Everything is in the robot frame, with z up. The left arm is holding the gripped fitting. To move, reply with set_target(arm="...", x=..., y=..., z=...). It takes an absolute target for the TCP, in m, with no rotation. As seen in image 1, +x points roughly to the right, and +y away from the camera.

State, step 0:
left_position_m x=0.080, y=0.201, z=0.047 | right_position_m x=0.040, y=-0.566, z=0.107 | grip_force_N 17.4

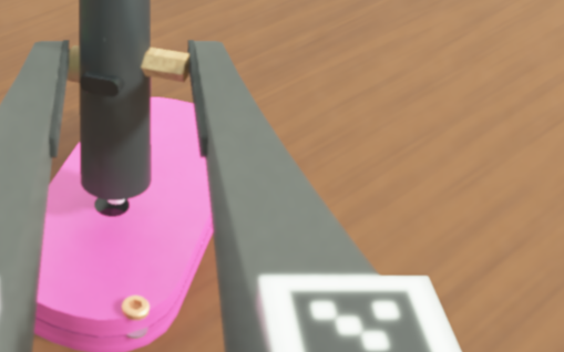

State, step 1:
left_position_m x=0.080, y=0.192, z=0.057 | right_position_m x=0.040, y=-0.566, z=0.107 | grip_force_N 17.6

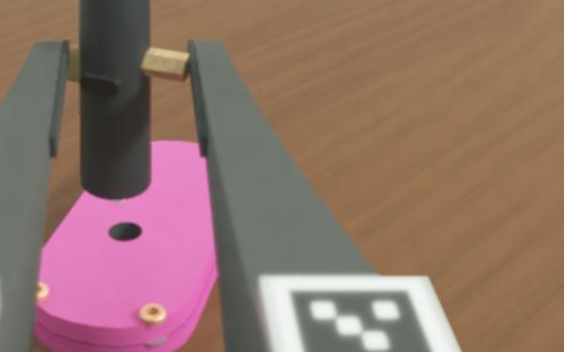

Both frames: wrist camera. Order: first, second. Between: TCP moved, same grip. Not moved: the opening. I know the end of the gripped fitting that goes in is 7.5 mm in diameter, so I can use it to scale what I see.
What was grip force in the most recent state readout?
17.6 N
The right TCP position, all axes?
x=0.040, y=-0.566, z=0.107
